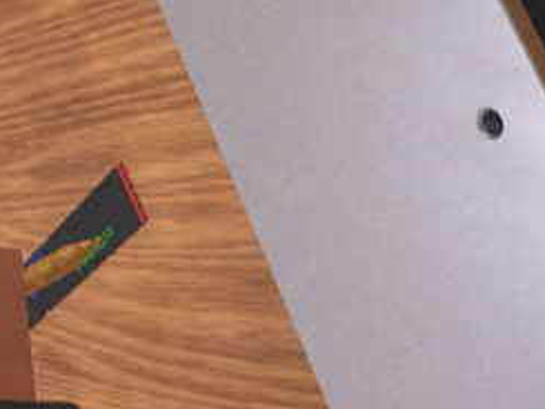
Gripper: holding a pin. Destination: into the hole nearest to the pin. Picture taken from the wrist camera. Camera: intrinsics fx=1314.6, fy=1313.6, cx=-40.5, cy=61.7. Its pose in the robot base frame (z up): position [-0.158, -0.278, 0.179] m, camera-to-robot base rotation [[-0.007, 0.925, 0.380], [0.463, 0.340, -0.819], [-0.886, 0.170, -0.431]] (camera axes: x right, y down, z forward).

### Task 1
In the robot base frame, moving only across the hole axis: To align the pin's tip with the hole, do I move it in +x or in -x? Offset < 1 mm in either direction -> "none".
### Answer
none
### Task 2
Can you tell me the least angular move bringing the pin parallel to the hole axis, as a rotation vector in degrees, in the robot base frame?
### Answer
[-1, -18, 0]
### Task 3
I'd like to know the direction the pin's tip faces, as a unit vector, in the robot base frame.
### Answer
[-0.30, 0.01, -0.95]
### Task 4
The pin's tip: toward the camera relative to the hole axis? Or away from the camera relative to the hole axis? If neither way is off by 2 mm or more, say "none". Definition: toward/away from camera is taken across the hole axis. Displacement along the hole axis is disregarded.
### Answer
none
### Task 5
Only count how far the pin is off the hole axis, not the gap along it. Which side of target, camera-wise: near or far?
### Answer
Near.
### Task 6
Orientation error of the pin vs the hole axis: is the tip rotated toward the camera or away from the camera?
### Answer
toward
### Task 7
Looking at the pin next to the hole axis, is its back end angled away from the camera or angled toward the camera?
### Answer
away
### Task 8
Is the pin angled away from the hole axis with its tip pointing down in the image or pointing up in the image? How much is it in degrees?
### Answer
14° up
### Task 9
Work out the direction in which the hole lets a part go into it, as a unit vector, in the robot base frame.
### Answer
[0.00, 0.00, -1.00]
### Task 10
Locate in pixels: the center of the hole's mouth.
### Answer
(489, 124)
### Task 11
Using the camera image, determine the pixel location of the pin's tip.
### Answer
(101, 238)
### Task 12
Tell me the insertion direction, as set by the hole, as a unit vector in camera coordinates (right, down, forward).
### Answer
[0.89, -0.17, 0.43]
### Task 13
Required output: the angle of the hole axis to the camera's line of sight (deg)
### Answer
44
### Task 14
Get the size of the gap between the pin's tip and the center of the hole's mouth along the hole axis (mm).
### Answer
74
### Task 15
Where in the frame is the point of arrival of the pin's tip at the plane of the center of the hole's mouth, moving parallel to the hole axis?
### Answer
(497, 131)
